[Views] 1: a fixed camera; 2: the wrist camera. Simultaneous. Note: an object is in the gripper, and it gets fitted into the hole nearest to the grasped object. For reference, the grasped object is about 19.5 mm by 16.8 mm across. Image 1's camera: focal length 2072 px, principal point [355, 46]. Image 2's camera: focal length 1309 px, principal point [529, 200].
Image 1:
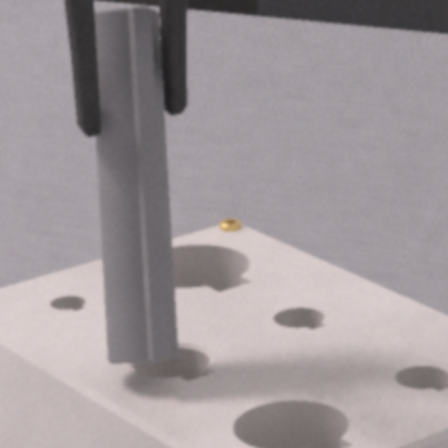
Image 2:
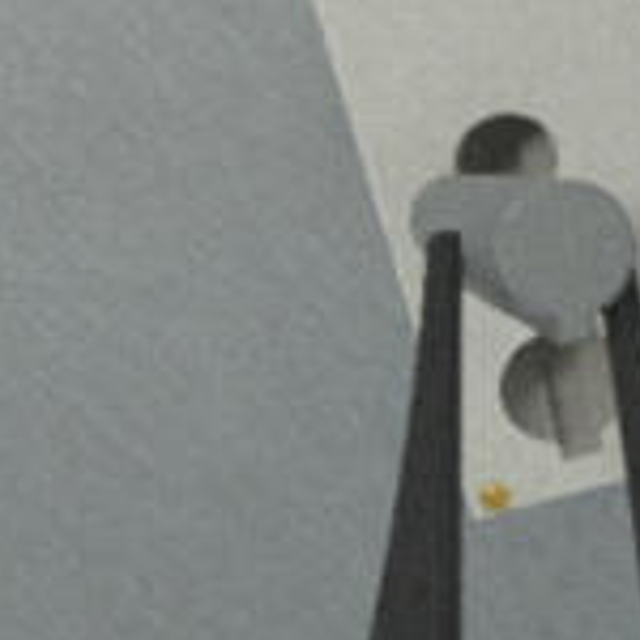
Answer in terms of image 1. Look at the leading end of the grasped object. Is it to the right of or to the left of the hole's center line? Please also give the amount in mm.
left, 6.7 mm
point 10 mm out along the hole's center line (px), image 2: [513, 185]
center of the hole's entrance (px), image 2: [507, 165]
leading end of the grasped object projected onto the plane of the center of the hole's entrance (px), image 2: [454, 209]
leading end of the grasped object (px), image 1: [143, 360]
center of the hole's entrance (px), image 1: [171, 359]
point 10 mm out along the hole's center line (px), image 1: [169, 321]
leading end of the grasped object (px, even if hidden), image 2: [455, 220]
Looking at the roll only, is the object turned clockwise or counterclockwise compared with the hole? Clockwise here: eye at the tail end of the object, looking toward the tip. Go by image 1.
clockwise
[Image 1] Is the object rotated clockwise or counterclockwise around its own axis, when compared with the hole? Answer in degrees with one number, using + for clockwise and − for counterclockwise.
9
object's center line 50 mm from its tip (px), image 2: [511, 235]
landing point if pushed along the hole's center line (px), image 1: [144, 380]
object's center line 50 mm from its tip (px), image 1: [131, 150]
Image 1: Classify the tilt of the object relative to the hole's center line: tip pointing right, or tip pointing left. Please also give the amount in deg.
0°
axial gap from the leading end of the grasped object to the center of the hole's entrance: 5.1 mm
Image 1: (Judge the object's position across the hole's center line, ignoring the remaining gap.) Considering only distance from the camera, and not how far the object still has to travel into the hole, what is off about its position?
It is too close to the camera
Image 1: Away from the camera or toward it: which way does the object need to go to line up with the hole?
away
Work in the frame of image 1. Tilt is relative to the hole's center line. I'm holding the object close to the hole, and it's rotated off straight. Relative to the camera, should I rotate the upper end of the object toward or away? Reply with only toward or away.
toward
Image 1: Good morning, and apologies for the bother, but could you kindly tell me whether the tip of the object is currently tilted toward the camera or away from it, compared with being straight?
Toward
